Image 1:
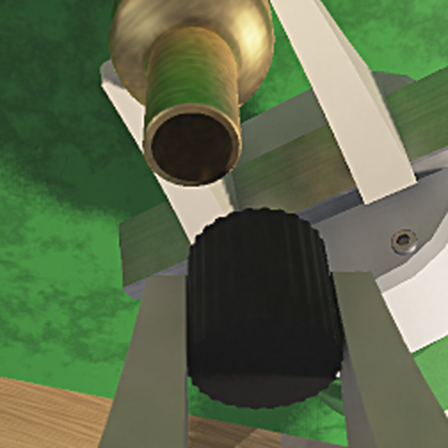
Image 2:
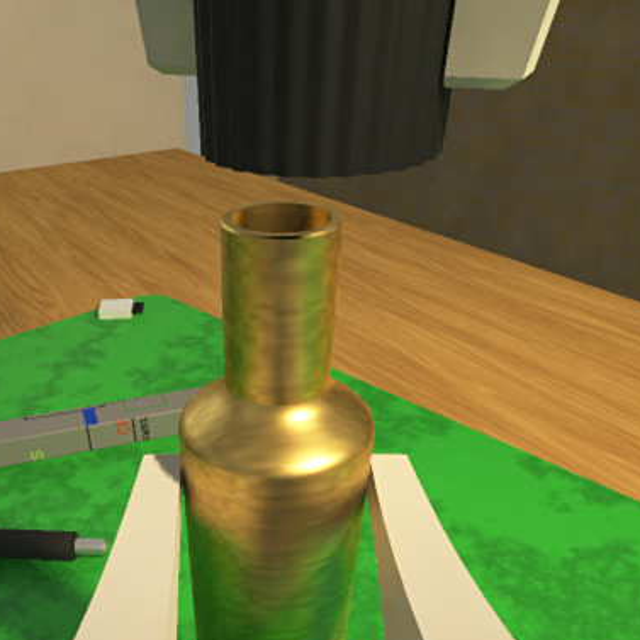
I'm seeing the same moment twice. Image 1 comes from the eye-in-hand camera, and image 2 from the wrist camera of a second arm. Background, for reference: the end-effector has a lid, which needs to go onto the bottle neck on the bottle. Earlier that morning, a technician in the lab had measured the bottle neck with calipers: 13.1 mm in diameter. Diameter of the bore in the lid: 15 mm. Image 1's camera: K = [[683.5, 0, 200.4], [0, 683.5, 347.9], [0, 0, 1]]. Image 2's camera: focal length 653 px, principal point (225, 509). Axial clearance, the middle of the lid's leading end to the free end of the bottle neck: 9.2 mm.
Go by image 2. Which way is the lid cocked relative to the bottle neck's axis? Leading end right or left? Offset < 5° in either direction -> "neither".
neither
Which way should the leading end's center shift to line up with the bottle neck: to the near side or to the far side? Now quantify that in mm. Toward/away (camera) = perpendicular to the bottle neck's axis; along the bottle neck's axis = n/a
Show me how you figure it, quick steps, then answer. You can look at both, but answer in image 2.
Image 2: leading end at (319, 148), bottle neck at (281, 217)
Image 1: leading end at (256, 260), bottle neck at (192, 148)
Let g be the gap along the axis, d the offset away from image 2's camera, and s the offset to the right in image 2
s ≈ 3.2 mm
In image 2 it looks 5.0 mm out along the axis: 0.96 g + 0.27 d - 0.01 s = 5.0
In image 1 it looks 14.8 mm out along the axis: 0.59 g - 0.74 d - 0.34 s = 14.8
Solving: g = 9.2 mm, d = -14.1 mm
Answer: far side, 14.1 mm
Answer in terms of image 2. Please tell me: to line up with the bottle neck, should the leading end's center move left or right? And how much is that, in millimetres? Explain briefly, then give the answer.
Leading end at (319, 148), bottle neck at (281, 217)
Gap along the axis ≈ 9.2 mm
Pushed straight on, it lands at (312, 264)
Its miss has a component of 32.9 px right
Scale that way ≈ 10.32 px/mm
Offset = 32.9 / 10.32 = 3.2 mm
Answer: left, 3.2 mm
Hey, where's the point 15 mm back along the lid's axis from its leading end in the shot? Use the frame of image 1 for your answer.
(262, 347)
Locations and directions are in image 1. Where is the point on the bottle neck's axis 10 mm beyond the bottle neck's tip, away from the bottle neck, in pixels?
(192, 198)
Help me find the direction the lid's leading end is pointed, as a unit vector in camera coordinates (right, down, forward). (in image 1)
[0.00, -0.79, 0.61]
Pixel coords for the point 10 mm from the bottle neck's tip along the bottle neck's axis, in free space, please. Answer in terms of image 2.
(284, 107)
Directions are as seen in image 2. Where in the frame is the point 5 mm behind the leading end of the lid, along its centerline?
(323, 73)
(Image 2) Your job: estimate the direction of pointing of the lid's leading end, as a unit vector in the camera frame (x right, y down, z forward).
[0.03, 0.77, 0.64]
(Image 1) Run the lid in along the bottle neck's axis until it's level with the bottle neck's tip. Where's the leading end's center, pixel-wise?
(252, 215)
